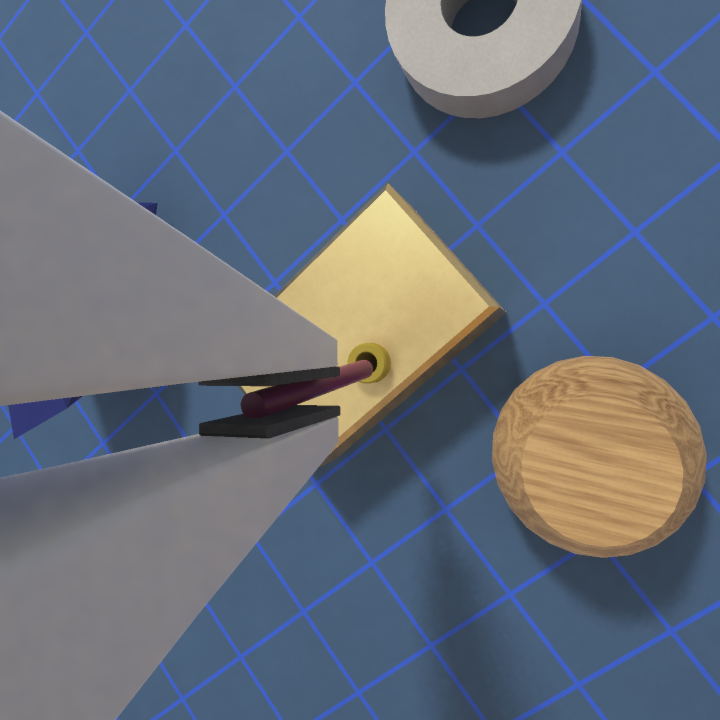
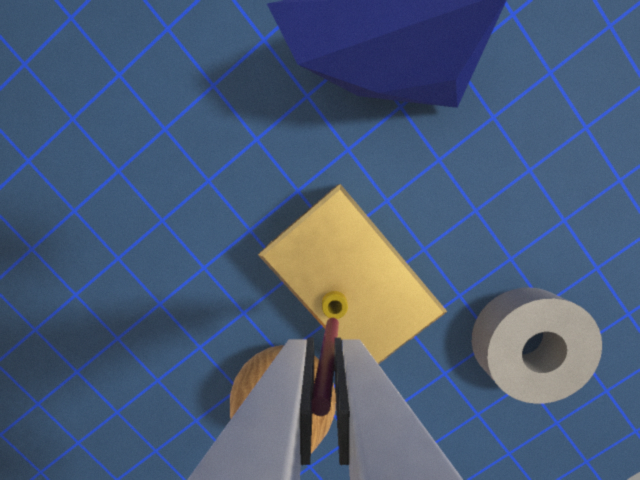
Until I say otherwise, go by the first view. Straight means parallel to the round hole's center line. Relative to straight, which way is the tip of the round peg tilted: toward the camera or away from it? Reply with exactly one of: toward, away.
toward

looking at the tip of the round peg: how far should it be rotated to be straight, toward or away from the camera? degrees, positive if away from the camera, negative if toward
+4°

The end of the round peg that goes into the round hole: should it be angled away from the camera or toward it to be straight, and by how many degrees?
Away from the camera, 4°

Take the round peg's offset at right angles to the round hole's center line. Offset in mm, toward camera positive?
2.3 mm

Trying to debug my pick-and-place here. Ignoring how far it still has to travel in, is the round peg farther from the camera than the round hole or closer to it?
Closer

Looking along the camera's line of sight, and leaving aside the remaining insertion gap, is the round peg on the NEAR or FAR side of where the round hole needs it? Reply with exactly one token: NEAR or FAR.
NEAR

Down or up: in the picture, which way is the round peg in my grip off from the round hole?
down

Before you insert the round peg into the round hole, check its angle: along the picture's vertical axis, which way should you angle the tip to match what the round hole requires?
Down

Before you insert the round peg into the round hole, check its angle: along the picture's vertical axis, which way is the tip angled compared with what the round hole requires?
Up
